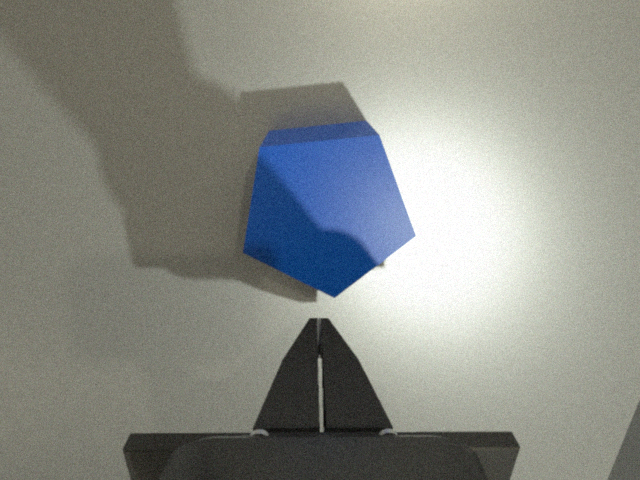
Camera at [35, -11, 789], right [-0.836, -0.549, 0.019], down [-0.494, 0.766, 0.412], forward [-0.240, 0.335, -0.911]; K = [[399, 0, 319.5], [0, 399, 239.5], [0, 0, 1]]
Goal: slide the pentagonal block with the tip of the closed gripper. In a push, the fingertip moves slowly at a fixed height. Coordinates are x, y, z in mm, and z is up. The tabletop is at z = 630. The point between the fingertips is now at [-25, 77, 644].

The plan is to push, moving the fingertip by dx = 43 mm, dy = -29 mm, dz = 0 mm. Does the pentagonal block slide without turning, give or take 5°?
No.

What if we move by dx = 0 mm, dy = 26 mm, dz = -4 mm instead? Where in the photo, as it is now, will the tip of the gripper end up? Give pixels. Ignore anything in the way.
[287, 358]
